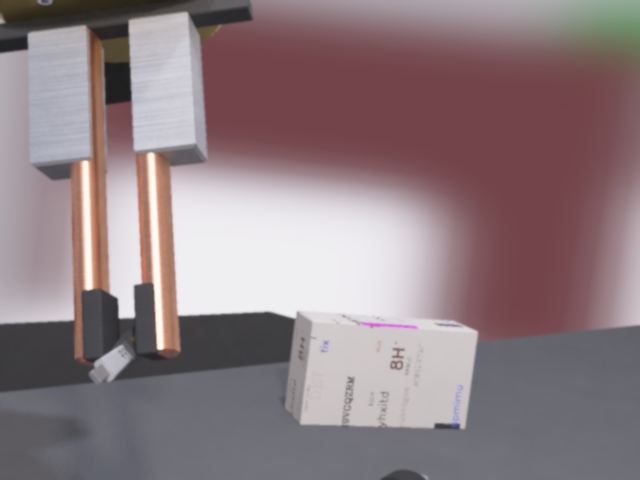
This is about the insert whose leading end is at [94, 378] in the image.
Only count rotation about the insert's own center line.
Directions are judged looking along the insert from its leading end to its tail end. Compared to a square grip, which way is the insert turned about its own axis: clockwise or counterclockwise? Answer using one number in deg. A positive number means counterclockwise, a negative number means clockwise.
+30.5
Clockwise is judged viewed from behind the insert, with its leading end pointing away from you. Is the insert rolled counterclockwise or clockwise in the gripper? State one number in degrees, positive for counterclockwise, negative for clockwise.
-30.5
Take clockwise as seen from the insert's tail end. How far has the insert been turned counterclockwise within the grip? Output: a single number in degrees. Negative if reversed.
-30.5
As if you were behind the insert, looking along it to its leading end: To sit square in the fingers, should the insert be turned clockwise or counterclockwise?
counterclockwise
